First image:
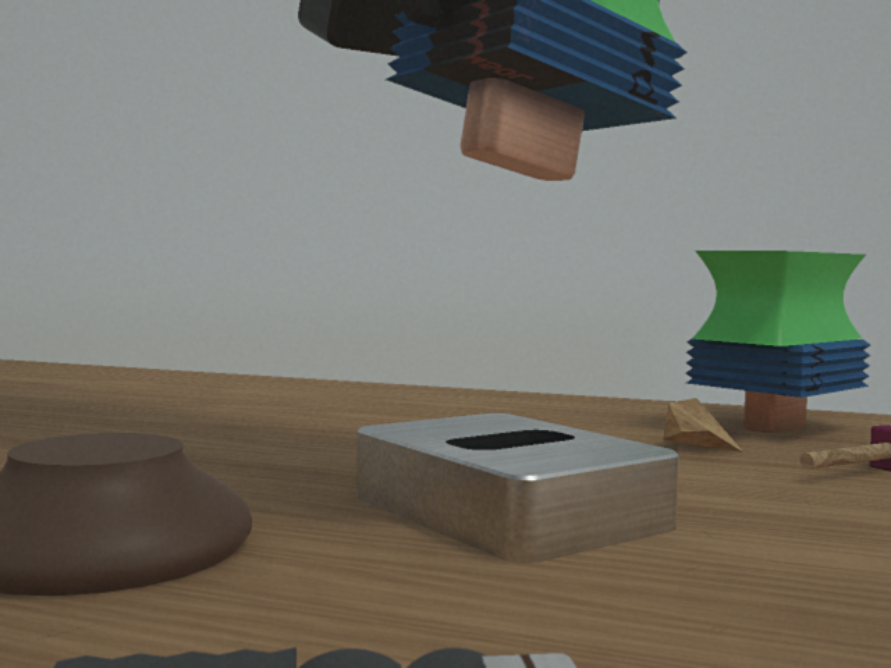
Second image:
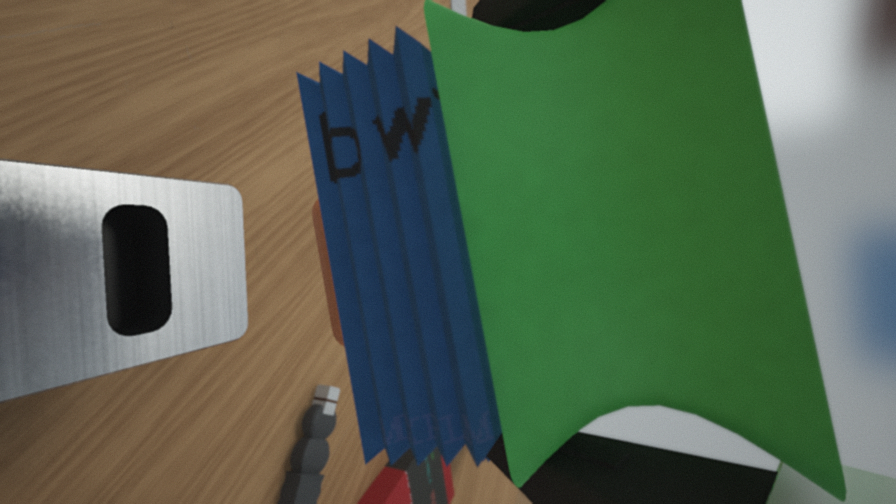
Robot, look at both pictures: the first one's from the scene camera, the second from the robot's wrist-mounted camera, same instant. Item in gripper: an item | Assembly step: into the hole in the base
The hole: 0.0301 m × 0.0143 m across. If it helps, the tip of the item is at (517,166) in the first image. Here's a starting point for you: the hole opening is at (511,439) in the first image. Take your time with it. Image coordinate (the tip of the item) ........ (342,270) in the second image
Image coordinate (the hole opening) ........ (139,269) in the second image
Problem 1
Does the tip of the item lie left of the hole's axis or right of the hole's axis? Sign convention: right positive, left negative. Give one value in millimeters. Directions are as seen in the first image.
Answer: 0.0
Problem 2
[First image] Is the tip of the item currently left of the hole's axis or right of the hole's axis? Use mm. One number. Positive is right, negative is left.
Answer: 0.0
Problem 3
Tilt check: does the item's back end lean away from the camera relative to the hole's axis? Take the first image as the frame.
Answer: yes
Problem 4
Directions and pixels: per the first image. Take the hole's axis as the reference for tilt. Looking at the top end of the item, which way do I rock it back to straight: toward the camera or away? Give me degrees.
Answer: Toward the camera, 5.7°
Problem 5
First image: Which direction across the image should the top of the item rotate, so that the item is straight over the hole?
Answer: Left
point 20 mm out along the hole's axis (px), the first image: (513,346)
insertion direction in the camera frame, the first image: [-0.02, 1.00, 0.07]
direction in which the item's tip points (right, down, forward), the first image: [-0.16, 0.99, -0.02]
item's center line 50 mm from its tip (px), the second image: (655,206)
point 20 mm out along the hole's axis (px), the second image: (196,269)
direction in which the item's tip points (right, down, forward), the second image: [-0.90, 0.18, 0.41]
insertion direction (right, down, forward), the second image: [-0.91, 0.01, 0.42]
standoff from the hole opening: 58.2 mm
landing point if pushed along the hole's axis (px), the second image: (139,269)
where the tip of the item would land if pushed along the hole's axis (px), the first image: (511,439)
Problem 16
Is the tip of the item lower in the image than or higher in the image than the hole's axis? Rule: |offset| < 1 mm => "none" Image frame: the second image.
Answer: none
